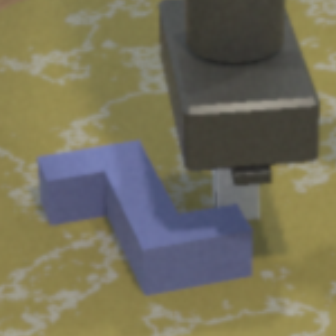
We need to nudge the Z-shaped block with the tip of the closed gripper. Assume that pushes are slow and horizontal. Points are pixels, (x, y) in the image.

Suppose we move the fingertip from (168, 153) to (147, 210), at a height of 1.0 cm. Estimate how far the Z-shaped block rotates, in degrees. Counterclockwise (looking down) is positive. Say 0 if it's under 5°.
20
